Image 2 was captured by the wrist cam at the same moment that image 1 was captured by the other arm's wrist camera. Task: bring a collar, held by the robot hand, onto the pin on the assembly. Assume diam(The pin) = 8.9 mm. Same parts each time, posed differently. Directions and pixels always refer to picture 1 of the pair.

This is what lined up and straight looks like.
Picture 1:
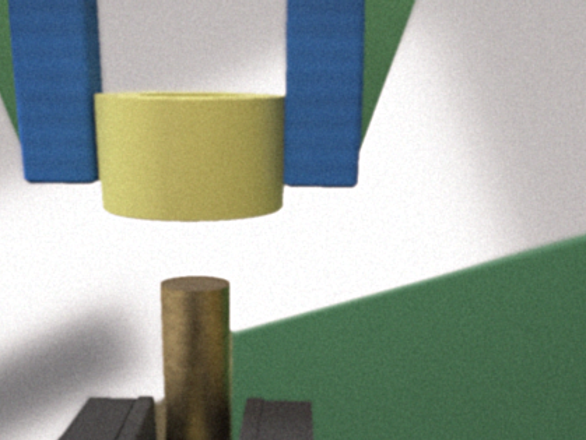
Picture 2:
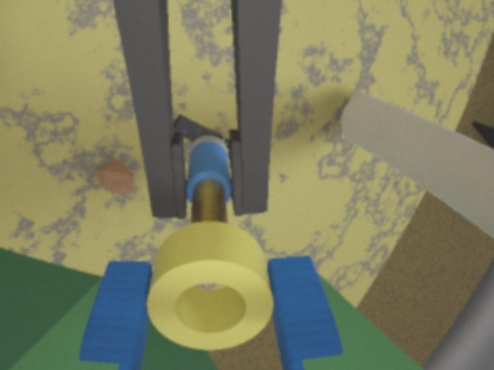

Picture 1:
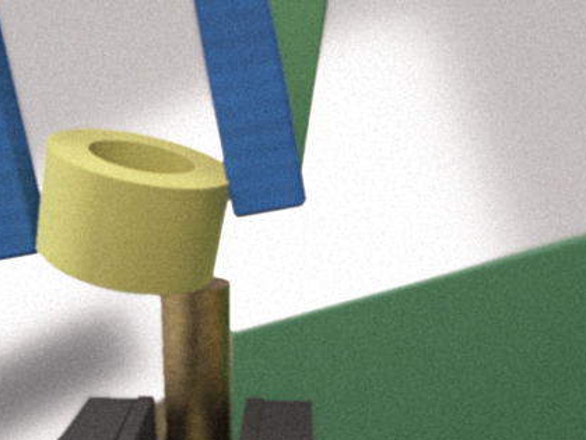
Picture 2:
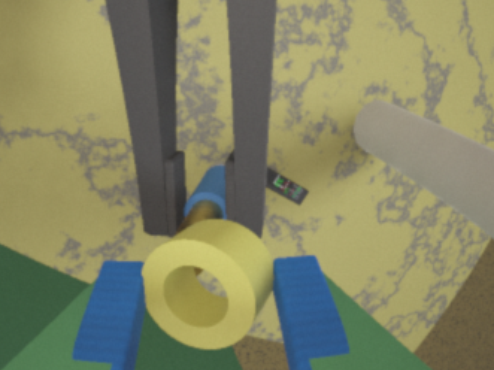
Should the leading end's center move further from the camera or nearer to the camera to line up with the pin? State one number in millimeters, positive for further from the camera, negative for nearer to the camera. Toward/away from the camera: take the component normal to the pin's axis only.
-1.4
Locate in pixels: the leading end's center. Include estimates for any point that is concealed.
(127, 259)
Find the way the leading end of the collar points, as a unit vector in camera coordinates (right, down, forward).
[-0.21, 0.85, 0.48]

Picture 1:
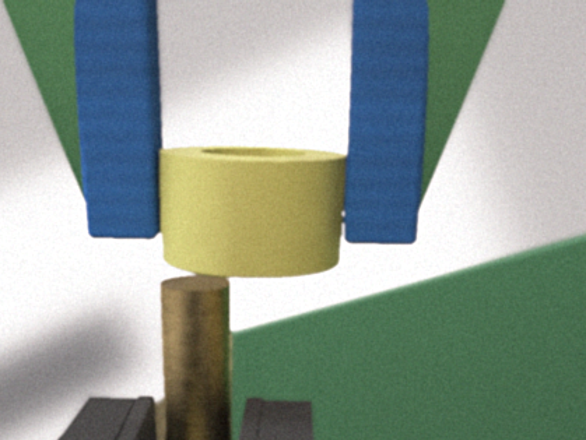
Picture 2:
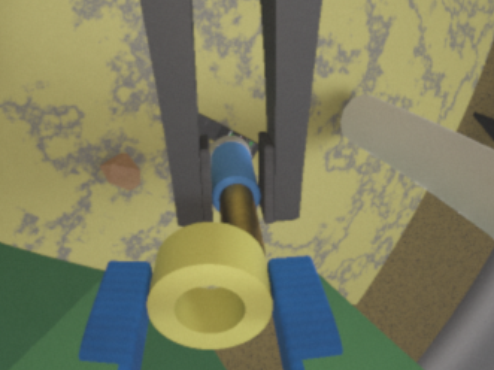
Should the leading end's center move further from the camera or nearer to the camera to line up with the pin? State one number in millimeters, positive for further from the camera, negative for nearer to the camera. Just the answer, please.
0.6
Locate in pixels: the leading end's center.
(251, 260)
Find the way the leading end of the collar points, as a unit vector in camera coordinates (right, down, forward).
[-0.02, 0.93, 0.36]
